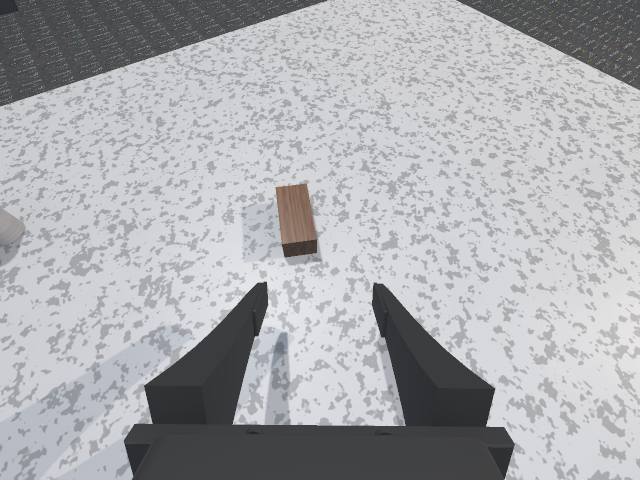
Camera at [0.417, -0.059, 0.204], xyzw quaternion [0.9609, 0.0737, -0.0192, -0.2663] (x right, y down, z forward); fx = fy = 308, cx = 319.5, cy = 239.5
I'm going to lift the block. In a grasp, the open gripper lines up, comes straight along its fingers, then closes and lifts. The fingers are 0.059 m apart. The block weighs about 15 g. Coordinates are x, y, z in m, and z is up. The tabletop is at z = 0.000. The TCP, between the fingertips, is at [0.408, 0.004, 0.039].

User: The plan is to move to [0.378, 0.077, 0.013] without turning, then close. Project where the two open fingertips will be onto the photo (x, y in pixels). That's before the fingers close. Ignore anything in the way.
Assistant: [257, 211] and [334, 212]

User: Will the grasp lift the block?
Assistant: Yes.
